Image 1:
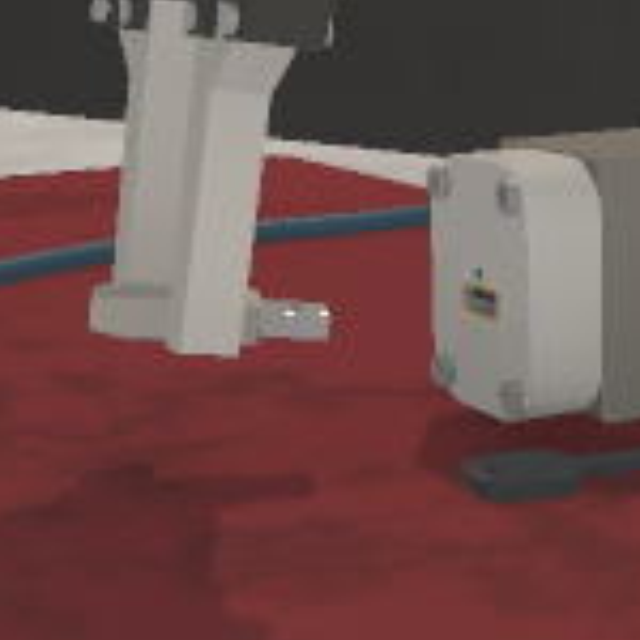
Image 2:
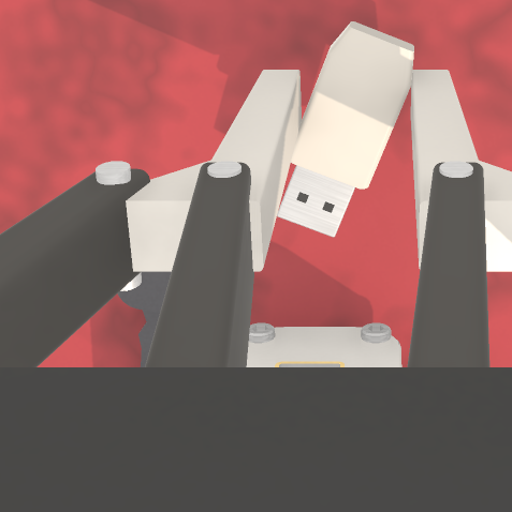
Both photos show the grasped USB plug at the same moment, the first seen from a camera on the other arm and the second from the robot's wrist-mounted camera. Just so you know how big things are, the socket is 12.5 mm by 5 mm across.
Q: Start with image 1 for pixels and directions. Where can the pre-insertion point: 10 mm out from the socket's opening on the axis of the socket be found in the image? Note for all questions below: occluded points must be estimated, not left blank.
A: (432,308)
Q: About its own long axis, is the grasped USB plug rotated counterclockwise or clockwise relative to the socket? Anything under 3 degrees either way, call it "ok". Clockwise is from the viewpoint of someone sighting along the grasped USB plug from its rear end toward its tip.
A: ok
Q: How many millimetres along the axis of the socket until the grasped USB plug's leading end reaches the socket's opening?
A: 31 mm
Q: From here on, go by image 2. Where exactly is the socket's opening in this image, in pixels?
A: (309,369)
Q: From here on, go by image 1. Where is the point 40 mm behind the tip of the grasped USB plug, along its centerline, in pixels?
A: (95,307)
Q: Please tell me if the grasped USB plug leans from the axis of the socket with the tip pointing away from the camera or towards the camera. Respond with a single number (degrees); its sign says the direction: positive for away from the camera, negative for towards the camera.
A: -20.0
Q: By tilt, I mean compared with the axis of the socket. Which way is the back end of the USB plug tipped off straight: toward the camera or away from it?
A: The back end is tipped away from the camera.
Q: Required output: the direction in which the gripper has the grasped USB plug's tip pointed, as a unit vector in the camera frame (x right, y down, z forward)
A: [0.99, 0.06, 0.14]
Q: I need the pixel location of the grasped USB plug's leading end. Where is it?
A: (327,321)
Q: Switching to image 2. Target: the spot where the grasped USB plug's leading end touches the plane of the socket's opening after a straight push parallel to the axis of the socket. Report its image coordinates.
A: (309,369)
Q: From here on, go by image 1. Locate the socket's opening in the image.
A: (480,301)
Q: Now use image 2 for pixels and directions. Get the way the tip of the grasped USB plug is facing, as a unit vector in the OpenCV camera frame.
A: [-0.37, 0.89, 0.27]
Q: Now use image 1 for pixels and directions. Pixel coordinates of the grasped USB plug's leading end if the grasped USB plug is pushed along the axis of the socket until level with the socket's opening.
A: (480,301)
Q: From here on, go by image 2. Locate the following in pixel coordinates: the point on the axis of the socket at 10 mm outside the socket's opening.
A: (308,322)
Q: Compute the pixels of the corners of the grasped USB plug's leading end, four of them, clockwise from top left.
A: (279,207), (336,228), (334,238), (276,216)
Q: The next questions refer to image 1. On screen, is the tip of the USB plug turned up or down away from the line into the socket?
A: down
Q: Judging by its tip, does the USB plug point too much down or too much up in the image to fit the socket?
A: down
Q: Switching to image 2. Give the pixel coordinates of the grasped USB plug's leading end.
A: (306,222)
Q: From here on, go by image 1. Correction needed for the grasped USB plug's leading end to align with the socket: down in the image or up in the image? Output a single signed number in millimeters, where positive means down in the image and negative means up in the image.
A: 0
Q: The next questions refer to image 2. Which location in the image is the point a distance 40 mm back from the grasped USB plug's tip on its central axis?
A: (381,38)
